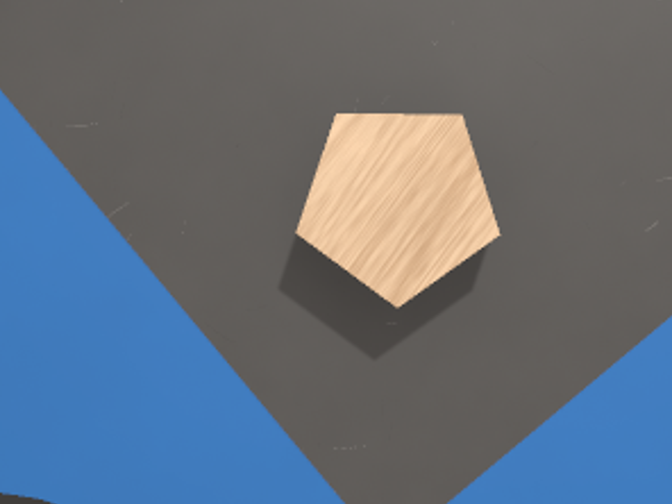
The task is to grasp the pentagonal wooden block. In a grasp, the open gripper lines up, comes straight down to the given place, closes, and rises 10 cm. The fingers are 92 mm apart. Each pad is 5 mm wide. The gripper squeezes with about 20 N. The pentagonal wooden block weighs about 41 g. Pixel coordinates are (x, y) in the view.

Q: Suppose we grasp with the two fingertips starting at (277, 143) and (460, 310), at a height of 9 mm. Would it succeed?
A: Yes.
